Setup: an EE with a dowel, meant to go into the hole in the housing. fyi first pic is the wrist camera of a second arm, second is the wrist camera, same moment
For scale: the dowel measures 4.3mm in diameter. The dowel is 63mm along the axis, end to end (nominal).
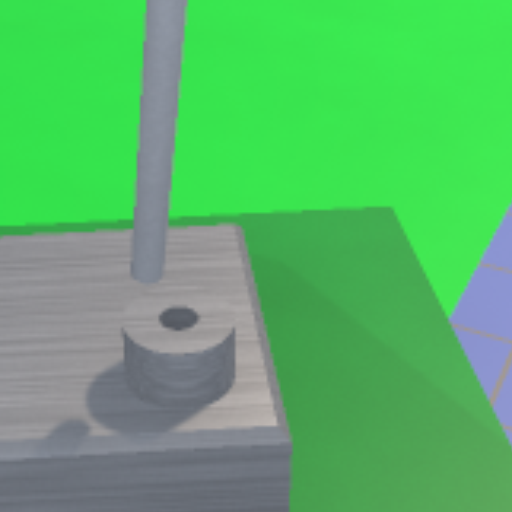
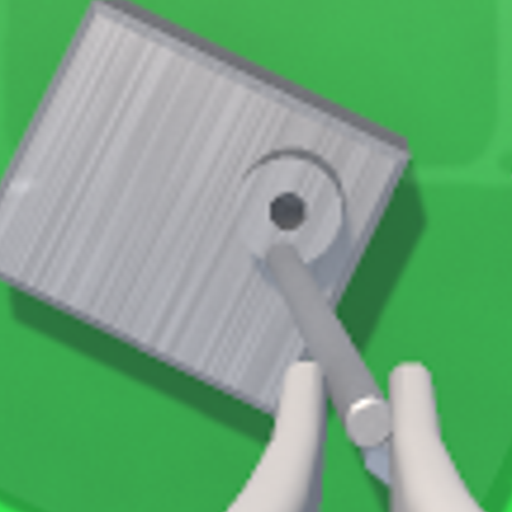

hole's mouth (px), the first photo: [178, 318]
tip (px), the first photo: [147, 274]
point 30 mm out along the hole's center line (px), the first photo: [173, 115]
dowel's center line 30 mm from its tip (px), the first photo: [161, 75]
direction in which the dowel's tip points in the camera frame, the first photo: [-0.05, 0.78, 0.62]
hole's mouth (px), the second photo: [287, 211]
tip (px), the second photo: [281, 256]
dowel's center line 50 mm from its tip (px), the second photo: [344, 374]
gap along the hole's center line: 8.4 mm
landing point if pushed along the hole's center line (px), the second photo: [285, 242]
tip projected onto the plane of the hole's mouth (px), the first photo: [149, 327]

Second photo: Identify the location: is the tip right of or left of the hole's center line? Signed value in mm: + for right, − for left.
-0.3

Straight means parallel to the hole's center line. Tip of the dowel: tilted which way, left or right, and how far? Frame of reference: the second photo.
10.5° to the left

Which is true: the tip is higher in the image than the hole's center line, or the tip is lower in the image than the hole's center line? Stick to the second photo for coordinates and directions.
lower

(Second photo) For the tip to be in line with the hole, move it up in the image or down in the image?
up

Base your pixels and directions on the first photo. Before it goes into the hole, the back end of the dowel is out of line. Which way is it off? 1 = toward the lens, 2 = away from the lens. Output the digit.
1

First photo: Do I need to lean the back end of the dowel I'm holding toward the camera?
No.

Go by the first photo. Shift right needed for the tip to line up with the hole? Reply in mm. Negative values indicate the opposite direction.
4.0
